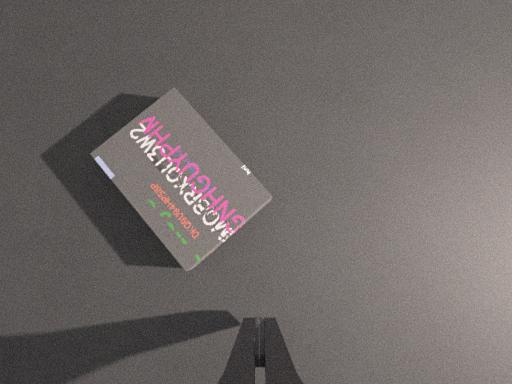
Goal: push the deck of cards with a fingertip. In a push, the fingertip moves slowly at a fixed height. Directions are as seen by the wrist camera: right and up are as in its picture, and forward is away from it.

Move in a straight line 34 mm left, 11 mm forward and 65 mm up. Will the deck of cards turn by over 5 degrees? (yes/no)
no
